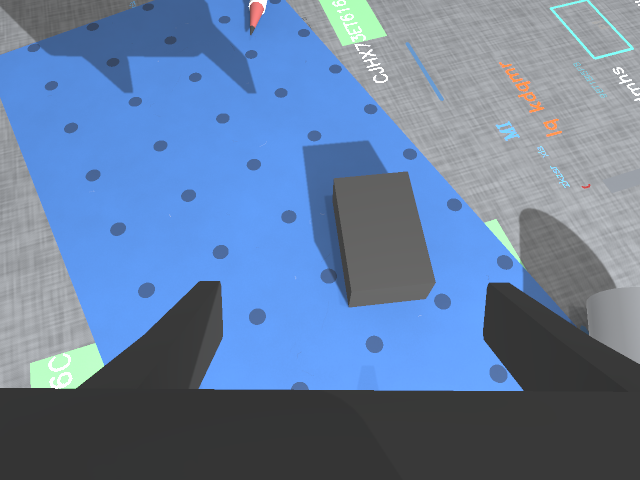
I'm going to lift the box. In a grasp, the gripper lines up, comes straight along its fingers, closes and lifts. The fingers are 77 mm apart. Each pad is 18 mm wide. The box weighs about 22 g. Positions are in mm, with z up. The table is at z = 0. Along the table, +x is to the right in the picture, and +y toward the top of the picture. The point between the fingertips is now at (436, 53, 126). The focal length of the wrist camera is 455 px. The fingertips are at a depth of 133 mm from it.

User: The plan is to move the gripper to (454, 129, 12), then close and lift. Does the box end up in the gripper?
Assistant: Yes.

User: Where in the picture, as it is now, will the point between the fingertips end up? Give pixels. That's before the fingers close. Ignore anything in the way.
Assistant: (366, 249)
